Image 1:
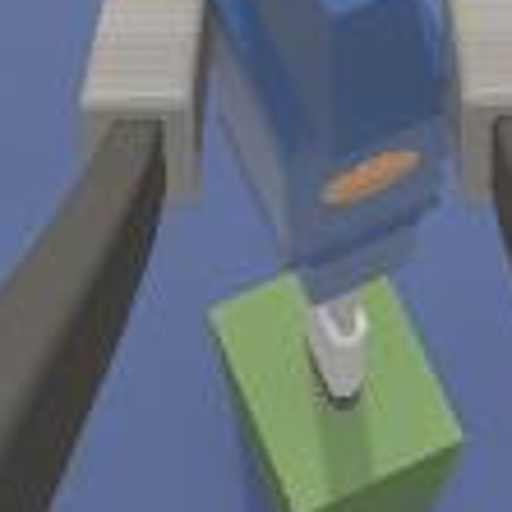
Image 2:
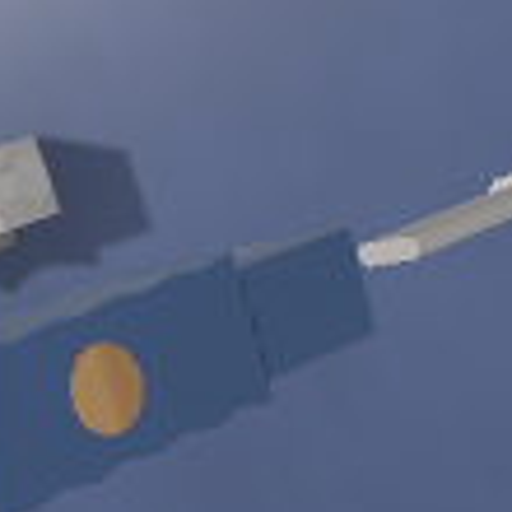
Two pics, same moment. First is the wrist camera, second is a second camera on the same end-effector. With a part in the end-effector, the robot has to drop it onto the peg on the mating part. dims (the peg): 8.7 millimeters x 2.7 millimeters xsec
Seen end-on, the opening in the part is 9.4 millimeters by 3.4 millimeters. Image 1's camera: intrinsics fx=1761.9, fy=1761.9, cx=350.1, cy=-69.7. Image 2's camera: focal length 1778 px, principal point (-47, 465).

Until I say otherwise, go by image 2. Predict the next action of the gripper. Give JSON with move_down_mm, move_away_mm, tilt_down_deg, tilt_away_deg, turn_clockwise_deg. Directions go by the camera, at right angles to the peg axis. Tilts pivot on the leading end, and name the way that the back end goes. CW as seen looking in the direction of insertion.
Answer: {"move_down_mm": -0.3, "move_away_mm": -1.4, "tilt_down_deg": 0, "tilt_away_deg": 0, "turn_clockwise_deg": 0}

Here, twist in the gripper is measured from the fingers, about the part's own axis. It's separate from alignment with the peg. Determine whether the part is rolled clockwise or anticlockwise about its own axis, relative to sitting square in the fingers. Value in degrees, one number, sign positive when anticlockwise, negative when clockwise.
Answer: 24.0

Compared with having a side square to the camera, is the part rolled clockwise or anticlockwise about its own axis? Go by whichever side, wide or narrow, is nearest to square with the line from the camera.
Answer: clockwise
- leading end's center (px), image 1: (327, 208)
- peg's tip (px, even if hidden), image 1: (337, 249)
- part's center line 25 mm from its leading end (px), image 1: (328, 131)
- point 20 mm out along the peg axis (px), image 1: (338, 197)
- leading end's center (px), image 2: (303, 290)
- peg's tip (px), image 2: (388, 251)
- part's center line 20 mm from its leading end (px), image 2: (171, 345)
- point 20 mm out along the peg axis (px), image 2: (264, 302)
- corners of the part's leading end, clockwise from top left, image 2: (231, 248), (350, 226), (379, 334), (259, 349)
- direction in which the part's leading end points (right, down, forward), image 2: [0.77, -0.33, 0.54]
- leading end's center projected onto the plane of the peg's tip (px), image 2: (380, 258)
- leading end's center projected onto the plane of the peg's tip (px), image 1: (327, 240)

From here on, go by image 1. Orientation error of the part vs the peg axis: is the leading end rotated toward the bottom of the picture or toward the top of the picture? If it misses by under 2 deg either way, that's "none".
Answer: none
